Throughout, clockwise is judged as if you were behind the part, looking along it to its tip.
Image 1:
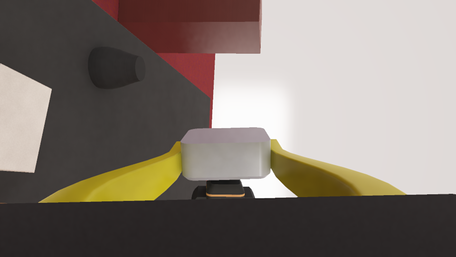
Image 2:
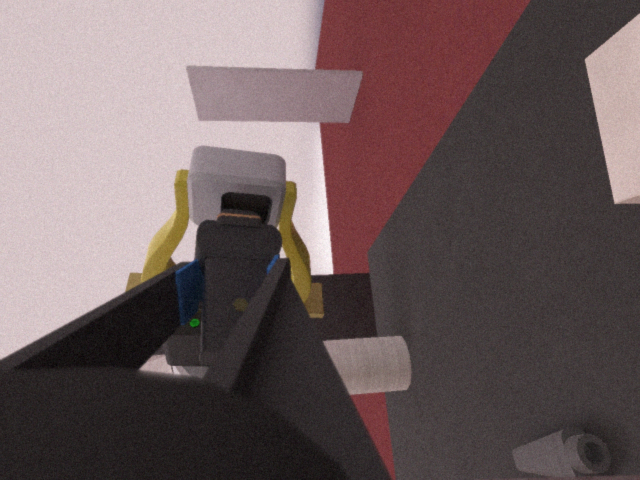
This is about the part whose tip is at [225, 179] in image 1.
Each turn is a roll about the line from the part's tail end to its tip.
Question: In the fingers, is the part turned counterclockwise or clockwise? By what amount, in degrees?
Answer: 19° clockwise

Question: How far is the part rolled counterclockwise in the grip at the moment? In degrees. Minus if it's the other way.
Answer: -19
